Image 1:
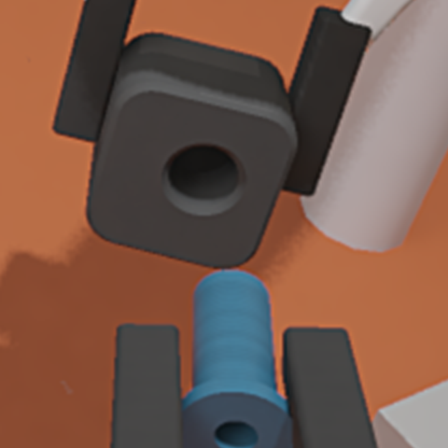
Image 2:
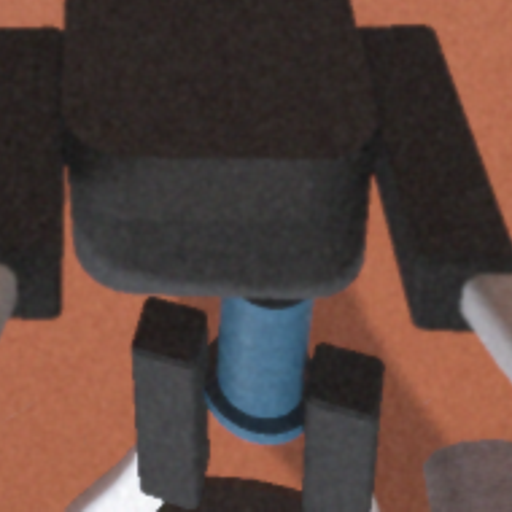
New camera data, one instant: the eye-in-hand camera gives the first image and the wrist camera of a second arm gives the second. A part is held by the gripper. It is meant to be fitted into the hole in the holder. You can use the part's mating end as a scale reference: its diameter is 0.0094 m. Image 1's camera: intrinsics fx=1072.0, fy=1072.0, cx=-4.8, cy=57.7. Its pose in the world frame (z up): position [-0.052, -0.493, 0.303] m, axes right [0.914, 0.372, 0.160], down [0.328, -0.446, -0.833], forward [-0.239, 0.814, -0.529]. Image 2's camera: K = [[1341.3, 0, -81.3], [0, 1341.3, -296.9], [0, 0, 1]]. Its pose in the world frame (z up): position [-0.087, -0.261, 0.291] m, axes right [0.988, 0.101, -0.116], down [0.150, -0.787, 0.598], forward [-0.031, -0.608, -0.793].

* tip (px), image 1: [231, 300]
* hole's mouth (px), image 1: [203, 179]
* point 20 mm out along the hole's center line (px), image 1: [208, 265]
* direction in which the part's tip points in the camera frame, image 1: [0.17, -0.46, 0.87]
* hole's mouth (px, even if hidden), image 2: [230, 185]
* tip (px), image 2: [268, 267]
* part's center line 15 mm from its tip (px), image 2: [262, 350]
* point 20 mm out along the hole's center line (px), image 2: [229, 320]
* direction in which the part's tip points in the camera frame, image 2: [-0.09, -0.83, -0.54]
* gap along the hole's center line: 18.5 mm
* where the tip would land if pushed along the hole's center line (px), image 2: [273, 141]
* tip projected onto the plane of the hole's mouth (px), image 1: [224, 218]
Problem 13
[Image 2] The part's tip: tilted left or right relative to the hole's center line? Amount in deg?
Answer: 1° right
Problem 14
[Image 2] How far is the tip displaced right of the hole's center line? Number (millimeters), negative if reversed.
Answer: 3.8
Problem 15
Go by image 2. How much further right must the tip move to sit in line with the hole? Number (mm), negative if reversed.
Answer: -3.8
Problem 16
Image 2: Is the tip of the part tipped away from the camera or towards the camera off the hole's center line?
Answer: towards
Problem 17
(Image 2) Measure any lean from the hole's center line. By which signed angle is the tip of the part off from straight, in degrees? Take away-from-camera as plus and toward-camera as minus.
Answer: -3°
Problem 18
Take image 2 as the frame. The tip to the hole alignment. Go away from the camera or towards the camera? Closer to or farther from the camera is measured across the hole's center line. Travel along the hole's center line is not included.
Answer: towards
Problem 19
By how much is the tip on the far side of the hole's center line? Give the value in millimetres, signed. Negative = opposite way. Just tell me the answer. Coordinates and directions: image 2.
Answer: 5.7
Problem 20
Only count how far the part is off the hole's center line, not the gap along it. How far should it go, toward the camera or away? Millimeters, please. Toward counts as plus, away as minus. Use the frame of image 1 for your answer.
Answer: +6.4 mm
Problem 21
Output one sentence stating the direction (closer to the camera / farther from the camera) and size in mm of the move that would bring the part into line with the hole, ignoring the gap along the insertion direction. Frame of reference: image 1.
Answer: Move it 6.4 mm closer to the camera.
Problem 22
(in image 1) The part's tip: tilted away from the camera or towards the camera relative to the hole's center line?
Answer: towards
